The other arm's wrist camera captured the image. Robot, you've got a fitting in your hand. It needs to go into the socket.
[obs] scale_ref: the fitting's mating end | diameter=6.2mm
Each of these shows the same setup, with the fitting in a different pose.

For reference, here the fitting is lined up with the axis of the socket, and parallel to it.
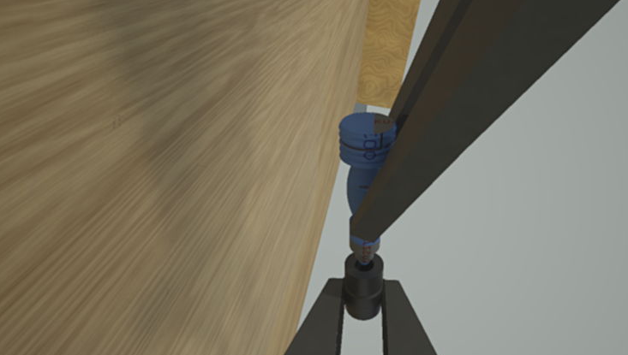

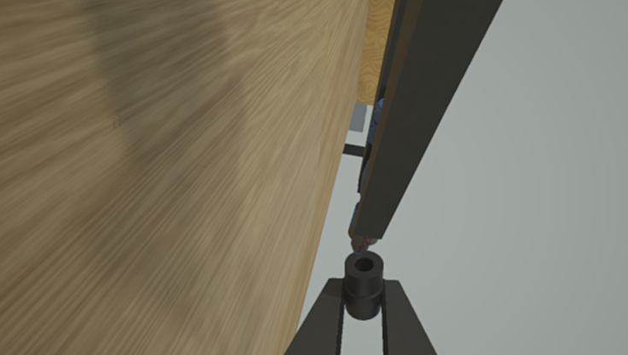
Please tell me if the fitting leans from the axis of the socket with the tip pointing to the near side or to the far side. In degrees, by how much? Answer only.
1 deg to the far side
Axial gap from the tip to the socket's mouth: 6.9 mm

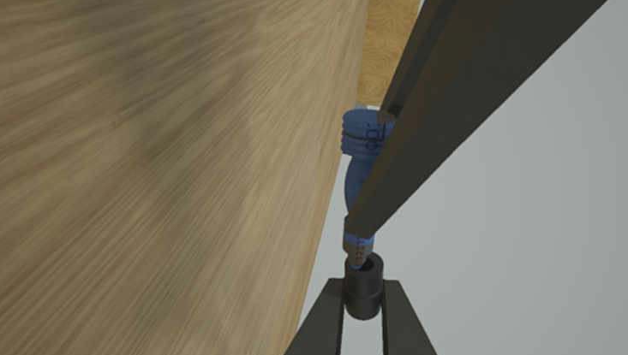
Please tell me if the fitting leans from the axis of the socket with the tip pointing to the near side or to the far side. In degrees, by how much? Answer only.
7 deg to the near side
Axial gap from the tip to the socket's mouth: 2.0 mm

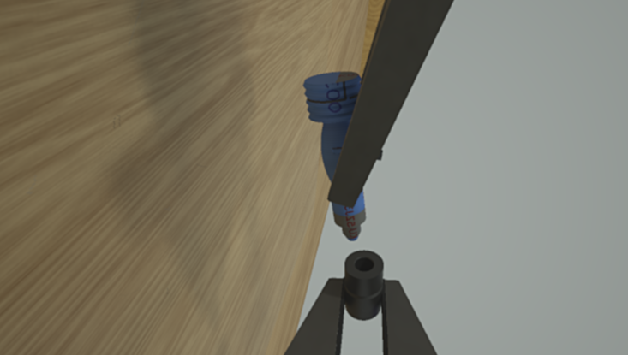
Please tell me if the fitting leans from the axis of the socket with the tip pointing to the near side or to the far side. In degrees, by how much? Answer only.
6 deg to the near side
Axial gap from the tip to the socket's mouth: 11.7 mm

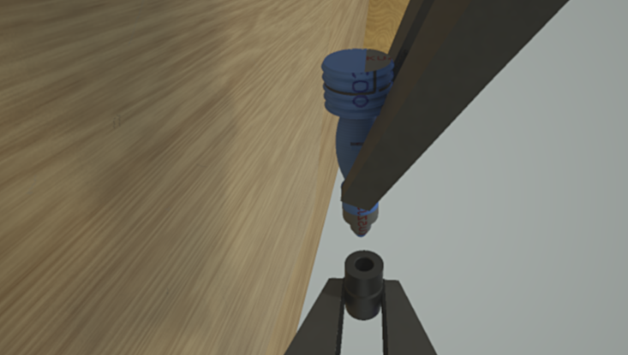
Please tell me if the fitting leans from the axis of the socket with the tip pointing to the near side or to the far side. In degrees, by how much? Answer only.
4 deg to the far side
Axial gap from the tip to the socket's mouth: 20.2 mm

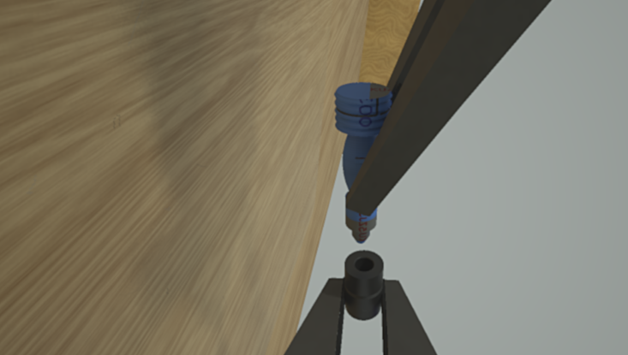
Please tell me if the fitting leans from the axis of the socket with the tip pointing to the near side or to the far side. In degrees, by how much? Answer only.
2 deg to the near side
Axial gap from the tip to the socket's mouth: 8.3 mm

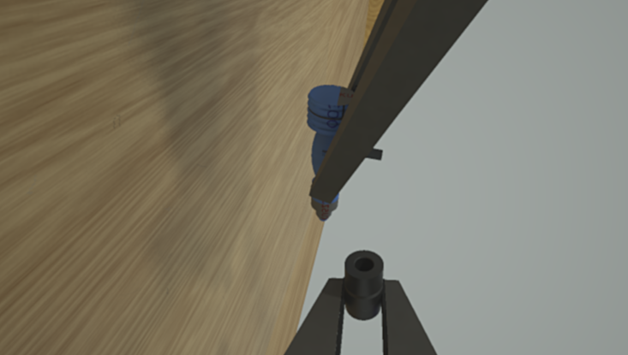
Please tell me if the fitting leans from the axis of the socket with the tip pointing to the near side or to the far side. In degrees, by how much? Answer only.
5 deg to the far side
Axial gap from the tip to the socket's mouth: 2.8 mm

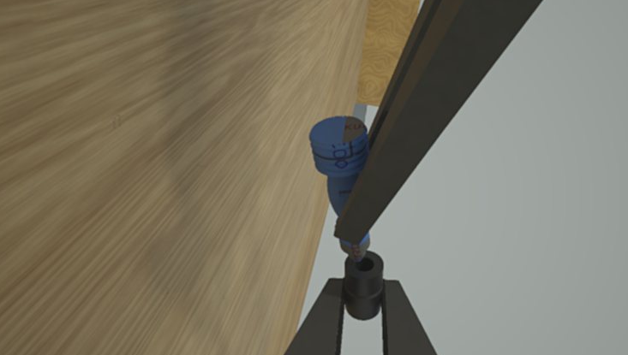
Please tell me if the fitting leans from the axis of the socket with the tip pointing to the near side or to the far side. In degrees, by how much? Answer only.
5 deg to the far side
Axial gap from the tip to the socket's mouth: 1.4 mm
